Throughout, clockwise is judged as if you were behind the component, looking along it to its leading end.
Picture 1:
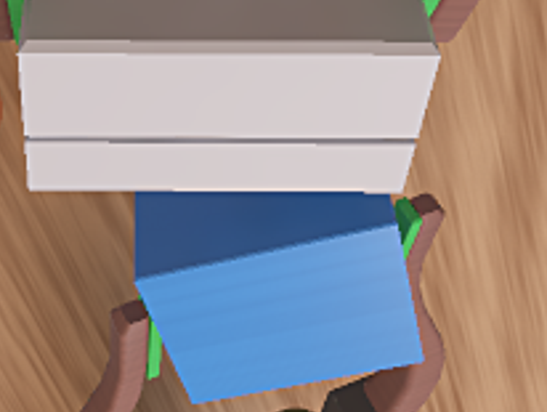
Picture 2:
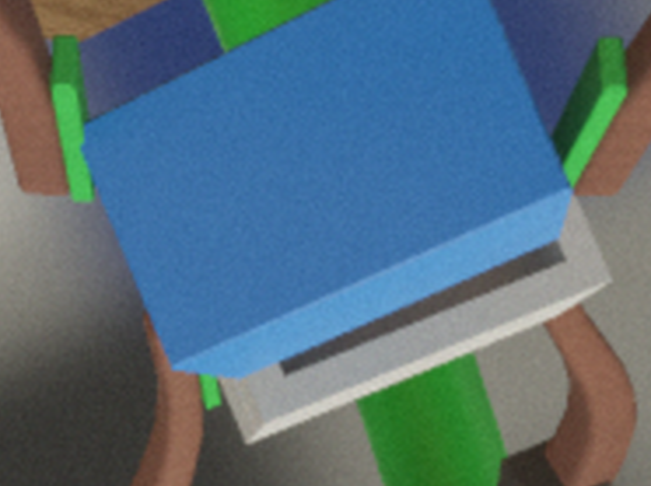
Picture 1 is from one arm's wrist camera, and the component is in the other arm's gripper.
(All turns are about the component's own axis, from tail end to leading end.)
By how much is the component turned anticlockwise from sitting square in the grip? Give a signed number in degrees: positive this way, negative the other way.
23
